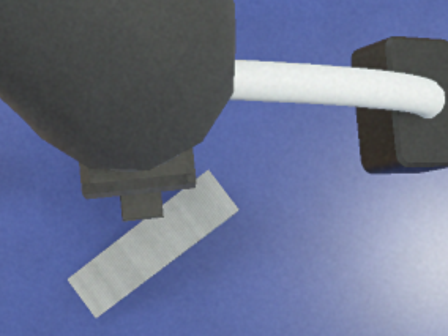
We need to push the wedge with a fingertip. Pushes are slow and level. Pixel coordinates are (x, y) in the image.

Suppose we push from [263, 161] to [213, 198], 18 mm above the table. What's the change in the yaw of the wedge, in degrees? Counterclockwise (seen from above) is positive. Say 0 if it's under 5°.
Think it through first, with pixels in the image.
In the image, it goes mostly left.
The center of mass is at [171, 231].
The push's line passes through the center of mass.
Pushing left, through the center of mass, slides it with almost no turn.
Answer: 0
